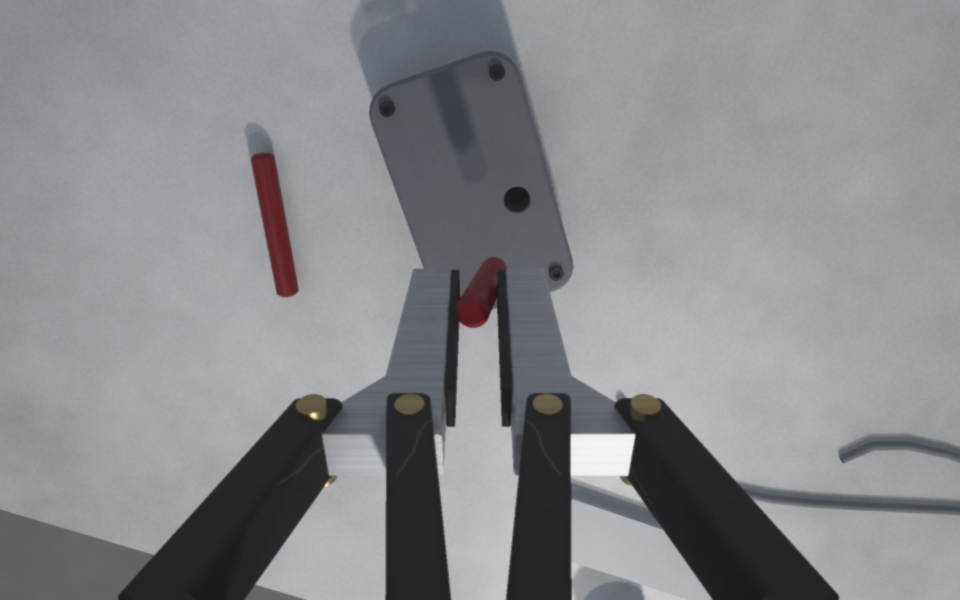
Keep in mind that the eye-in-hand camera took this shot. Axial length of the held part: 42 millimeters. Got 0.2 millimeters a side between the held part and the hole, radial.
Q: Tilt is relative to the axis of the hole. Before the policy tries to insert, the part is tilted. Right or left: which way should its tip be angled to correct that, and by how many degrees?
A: Left, 7.0 degrees

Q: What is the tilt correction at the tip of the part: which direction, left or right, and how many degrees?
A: Left, 7.0°

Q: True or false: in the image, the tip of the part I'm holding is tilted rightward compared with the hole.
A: True

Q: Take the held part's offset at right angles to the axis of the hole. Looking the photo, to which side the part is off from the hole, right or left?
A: Left

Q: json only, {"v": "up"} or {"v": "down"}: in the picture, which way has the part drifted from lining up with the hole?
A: {"v": "down"}

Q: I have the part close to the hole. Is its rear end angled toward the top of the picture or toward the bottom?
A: Top
